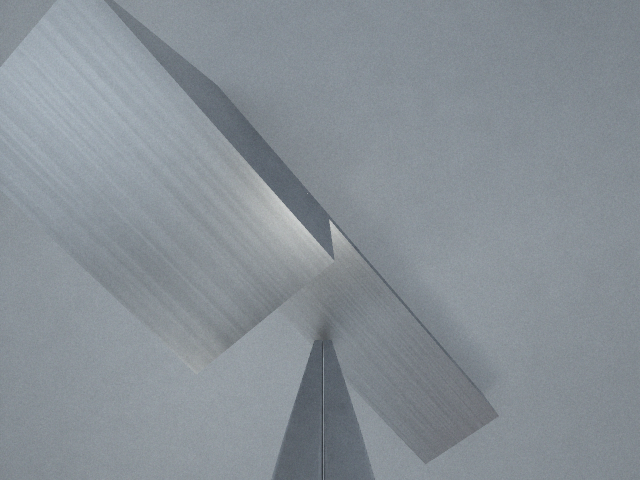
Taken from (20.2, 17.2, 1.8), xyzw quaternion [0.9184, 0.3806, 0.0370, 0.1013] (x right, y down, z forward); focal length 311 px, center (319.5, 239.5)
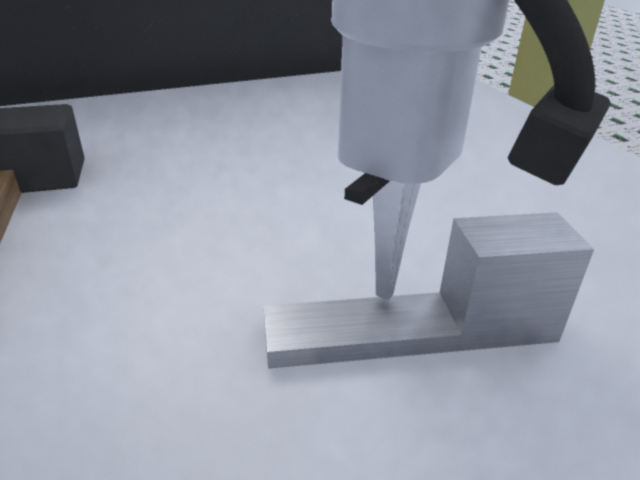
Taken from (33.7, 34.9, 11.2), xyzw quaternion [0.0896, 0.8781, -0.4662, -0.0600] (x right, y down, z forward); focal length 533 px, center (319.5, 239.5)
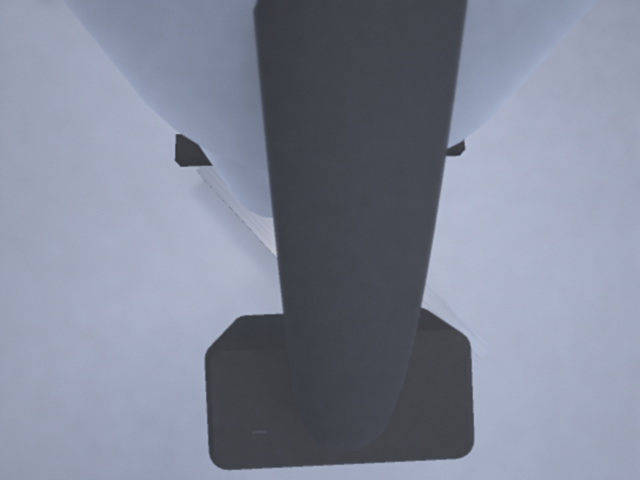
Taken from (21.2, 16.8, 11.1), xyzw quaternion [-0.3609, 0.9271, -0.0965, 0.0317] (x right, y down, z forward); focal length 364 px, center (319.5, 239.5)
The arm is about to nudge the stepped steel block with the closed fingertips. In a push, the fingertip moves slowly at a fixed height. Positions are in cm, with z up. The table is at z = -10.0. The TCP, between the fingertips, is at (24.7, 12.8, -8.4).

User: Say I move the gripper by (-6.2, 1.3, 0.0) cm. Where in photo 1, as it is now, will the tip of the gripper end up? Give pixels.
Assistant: (217, 203)

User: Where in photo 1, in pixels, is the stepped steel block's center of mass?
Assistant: (264, 240)

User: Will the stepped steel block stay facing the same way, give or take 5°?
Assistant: No

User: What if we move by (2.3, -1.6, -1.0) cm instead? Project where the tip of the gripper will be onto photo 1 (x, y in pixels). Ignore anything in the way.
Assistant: (335, 395)
